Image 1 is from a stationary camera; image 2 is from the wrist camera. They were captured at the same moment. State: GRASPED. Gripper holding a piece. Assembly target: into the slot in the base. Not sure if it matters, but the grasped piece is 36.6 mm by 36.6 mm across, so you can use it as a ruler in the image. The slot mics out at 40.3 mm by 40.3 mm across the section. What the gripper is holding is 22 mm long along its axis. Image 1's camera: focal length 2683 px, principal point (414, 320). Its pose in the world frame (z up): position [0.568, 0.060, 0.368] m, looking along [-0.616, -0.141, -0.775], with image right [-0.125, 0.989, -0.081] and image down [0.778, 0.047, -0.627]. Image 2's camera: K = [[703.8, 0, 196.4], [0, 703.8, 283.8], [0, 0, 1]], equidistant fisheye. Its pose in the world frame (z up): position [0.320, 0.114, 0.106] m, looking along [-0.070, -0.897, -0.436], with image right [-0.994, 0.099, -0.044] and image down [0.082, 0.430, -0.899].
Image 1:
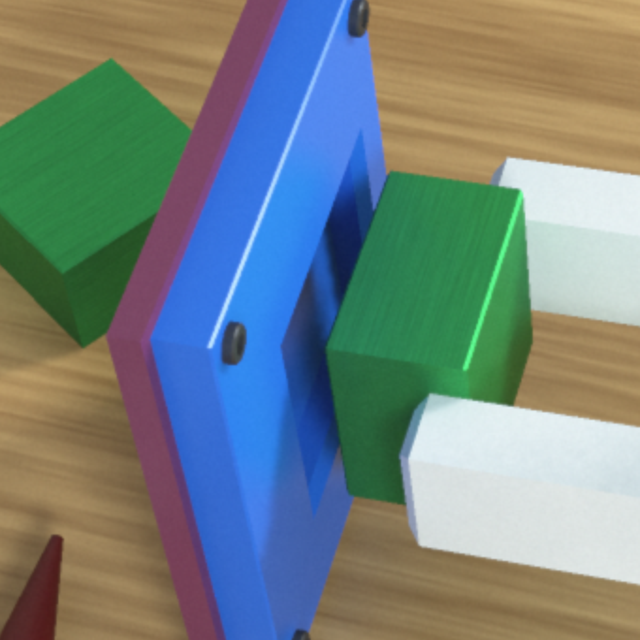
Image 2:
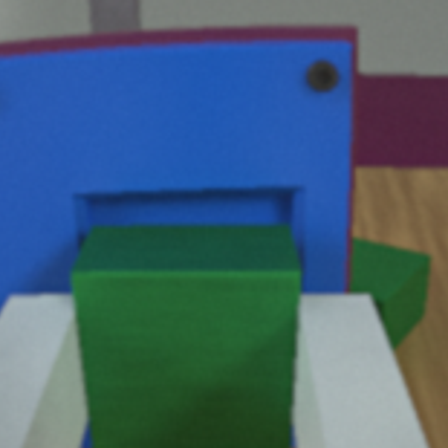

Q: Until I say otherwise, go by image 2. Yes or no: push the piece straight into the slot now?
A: Yes. It's lined up and straight, so push it straight in.
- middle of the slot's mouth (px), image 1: (337, 324)
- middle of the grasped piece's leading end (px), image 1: (367, 333)
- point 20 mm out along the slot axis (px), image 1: (460, 344)
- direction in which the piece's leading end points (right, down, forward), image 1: [-0.96, -0.15, 0.22]
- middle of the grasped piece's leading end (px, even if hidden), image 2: (192, 310)
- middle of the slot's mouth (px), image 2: (193, 294)
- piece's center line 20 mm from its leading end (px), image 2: (188, 366)
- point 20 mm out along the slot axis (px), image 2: (188, 346)
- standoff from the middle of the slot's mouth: 4.7 mm
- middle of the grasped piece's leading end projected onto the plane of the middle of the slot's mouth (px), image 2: (193, 299)
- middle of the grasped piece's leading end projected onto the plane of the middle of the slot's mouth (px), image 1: (338, 329)
